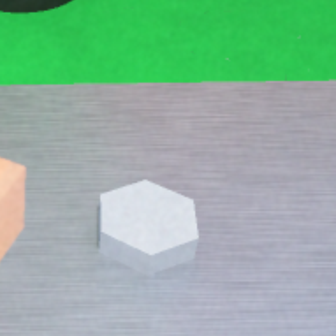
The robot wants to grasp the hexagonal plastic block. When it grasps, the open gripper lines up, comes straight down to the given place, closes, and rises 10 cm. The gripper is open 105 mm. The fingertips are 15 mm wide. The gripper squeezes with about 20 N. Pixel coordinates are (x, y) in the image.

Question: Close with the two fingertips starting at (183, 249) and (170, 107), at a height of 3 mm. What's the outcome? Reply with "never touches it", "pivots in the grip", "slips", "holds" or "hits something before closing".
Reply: hits something before closing
